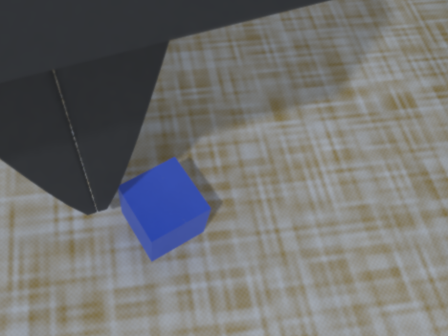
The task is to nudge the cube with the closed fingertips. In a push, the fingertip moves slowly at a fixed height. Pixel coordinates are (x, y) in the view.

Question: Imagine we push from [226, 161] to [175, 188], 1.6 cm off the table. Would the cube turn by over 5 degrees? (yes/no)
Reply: yes
